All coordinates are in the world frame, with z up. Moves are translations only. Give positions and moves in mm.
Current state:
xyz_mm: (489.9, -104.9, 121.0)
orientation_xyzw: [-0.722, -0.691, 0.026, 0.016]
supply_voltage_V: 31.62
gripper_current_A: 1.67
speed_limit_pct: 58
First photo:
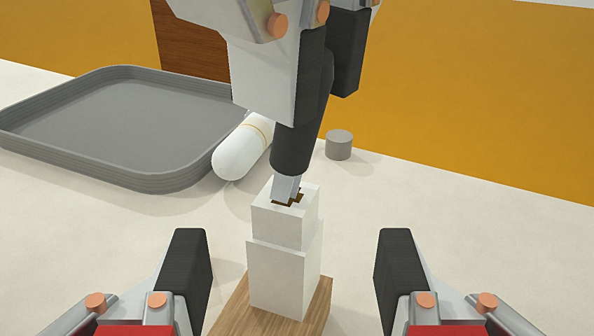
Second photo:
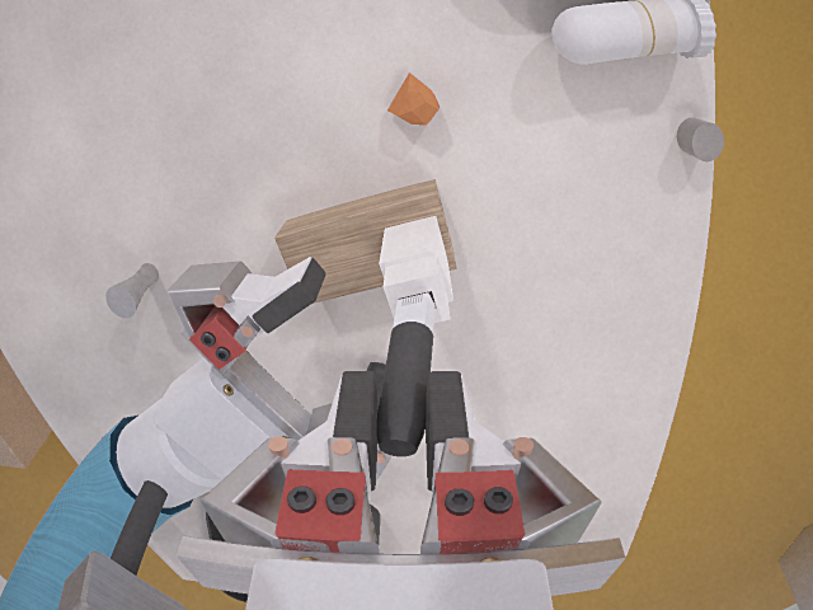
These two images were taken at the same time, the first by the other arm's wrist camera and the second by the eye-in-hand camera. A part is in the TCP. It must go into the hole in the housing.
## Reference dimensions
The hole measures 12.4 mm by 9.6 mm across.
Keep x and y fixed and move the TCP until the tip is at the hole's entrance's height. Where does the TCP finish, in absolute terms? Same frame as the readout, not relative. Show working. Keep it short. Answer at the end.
Now at (489.9, -104.9, 121.0)
Move by (0.0, 0.0, -1.8)
x: 489.9 + 0.0 = 489.9
y: -104.9 + 0.0 = -104.9
z: 121.0 - 1.8 = 119.2
Answer: (489.9, -104.9, 119.2)
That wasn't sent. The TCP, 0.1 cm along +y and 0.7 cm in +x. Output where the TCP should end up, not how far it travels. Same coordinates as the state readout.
(496.9, -103.9, 121.0)
